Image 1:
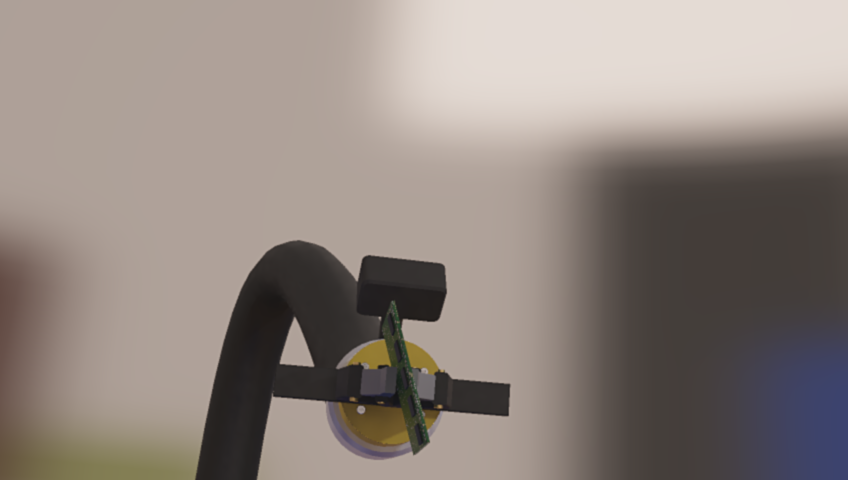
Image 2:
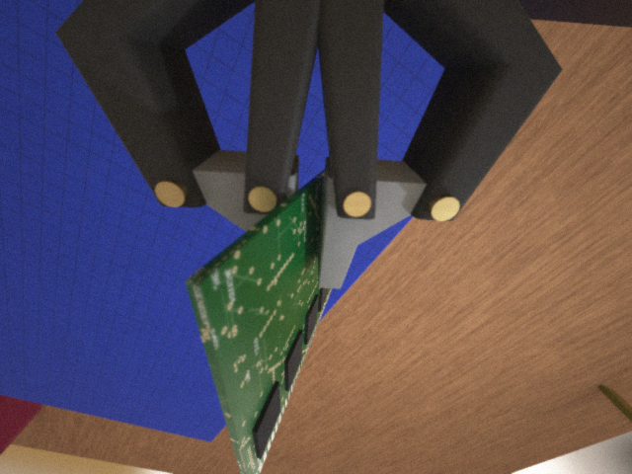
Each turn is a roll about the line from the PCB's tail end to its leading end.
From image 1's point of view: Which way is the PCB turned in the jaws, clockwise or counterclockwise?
counterclockwise
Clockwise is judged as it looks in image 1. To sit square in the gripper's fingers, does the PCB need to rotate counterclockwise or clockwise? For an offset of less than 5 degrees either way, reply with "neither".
clockwise
